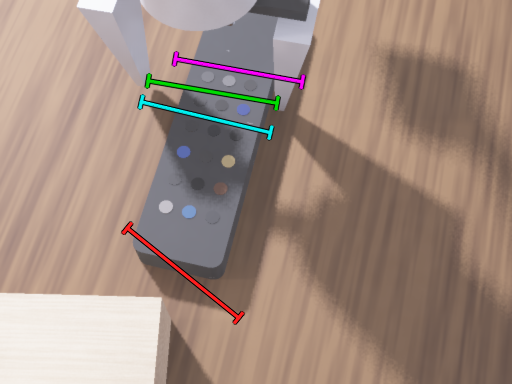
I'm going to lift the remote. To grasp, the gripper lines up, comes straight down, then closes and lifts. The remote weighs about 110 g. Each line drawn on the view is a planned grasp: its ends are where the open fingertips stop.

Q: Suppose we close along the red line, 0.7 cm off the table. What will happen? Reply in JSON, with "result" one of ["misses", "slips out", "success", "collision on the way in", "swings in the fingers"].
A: {"result": "slips out"}
